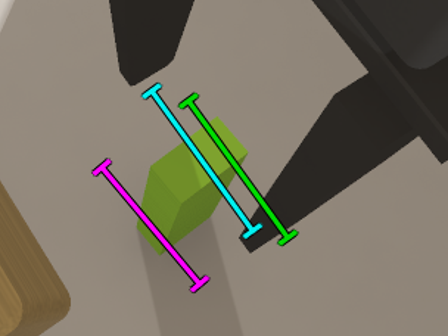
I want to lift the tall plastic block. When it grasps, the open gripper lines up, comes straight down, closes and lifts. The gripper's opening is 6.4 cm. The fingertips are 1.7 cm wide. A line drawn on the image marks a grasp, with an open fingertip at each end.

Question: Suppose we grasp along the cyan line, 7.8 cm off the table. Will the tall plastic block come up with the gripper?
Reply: Yes.
